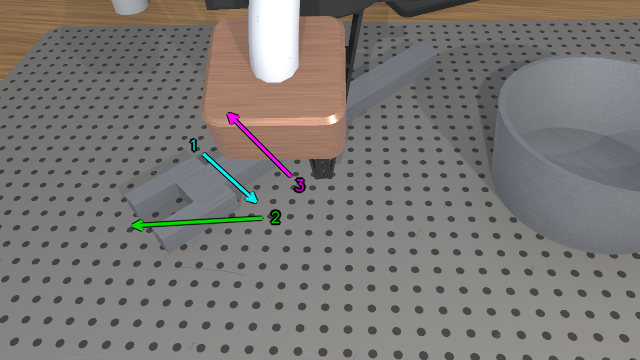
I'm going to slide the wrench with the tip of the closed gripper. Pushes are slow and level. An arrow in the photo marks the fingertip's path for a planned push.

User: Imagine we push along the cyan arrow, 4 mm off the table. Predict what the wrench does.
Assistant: It slides, and turns counterclockwise by about 20° (seen from above).
